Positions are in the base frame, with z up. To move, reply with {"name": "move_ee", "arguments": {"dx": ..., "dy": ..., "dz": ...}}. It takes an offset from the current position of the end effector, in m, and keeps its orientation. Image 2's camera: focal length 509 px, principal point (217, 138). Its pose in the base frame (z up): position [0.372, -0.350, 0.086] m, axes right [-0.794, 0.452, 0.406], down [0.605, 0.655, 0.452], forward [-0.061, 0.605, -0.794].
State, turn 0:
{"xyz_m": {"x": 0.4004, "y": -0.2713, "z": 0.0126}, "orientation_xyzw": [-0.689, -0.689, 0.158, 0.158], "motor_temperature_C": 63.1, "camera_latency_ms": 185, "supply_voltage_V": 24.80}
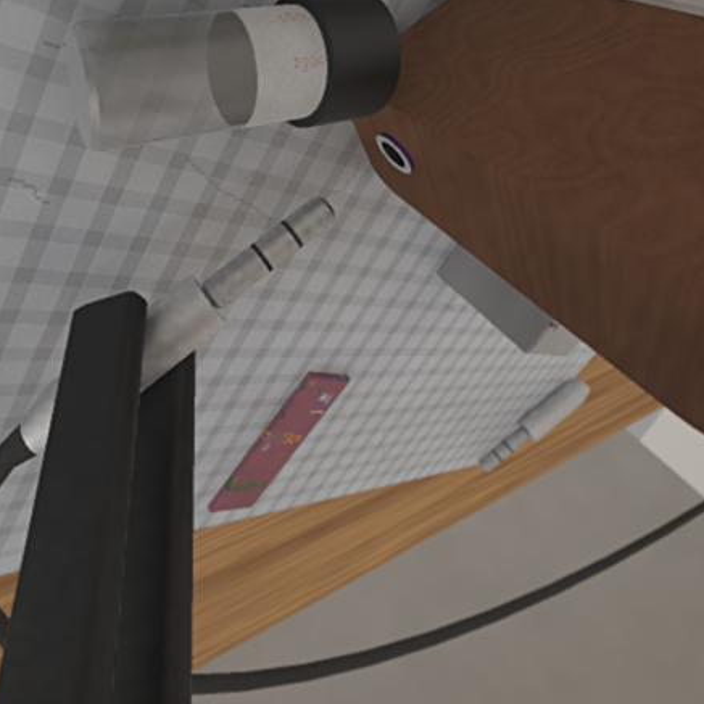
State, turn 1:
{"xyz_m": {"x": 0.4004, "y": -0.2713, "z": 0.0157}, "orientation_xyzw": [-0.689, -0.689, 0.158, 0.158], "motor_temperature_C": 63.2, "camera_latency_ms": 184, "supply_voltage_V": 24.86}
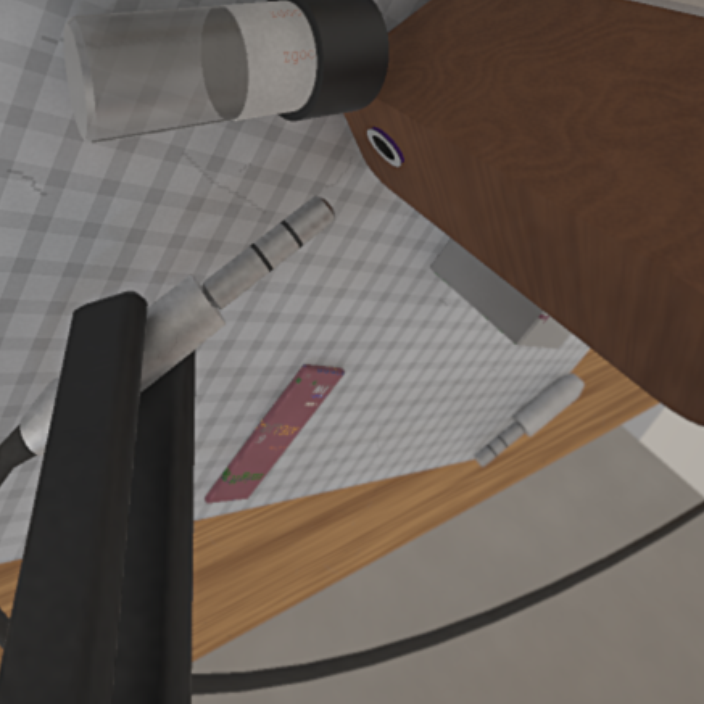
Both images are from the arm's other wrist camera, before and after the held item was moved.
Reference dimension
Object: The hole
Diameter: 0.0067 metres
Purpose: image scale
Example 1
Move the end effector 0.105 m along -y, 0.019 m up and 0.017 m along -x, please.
{"name": "move_ee", "arguments": {"dx": -0.0170, "dy": -0.1050, "dz": 0.0190}}

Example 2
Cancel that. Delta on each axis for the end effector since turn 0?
{"x": 0.0000, "y": 0.0000, "z": 0.0031}

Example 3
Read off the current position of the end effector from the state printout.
{"x": 0.4004, "y": -0.2713, "z": 0.0157}
